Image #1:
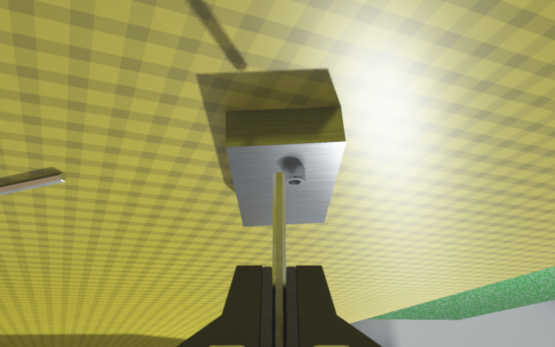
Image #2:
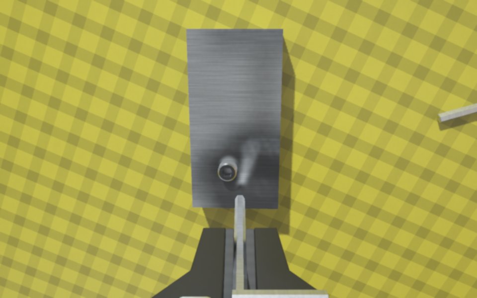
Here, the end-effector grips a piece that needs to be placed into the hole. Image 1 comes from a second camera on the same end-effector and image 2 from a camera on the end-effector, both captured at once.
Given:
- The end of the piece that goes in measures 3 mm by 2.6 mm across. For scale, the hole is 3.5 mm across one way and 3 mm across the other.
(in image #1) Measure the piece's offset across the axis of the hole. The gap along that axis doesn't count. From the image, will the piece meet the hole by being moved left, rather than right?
No
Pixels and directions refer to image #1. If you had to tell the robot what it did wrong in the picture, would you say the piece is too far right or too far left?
I'd say it's too far left.
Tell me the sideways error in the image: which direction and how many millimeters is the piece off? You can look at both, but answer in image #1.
Left, 3.7 mm
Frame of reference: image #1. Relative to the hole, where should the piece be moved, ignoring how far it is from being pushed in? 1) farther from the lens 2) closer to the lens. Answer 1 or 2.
1
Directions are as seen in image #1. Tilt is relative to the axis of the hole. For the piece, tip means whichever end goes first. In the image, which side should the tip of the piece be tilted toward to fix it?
Left
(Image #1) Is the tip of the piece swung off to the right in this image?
Yes.
